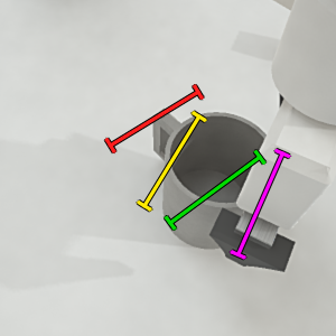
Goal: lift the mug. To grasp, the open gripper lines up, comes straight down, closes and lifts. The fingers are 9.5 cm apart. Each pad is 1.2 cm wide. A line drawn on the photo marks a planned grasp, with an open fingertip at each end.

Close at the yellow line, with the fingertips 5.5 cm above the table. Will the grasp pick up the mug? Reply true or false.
true
